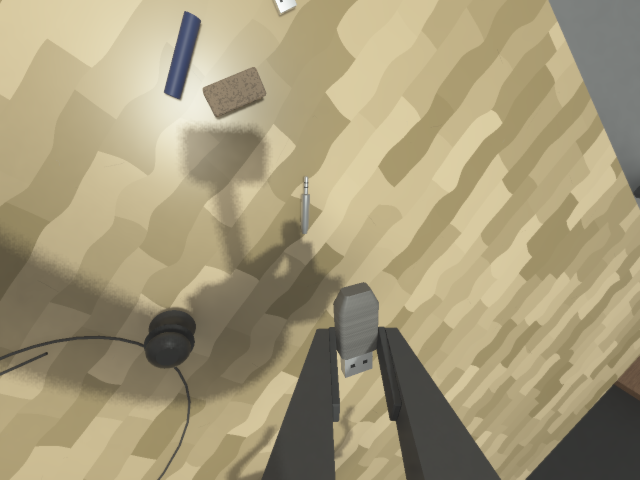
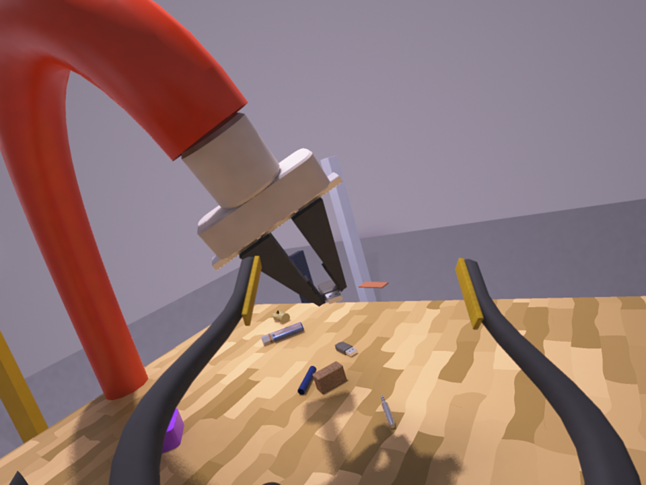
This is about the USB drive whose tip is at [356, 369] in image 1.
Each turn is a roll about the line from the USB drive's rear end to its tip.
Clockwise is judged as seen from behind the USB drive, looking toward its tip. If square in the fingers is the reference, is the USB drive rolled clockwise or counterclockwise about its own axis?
Counterclockwise

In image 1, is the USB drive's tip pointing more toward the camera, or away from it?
Away

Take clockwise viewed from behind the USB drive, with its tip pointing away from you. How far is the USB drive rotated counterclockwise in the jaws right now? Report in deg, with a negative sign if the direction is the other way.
+18.8

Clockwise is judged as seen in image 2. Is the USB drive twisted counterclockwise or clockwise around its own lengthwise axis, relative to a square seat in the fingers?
Clockwise
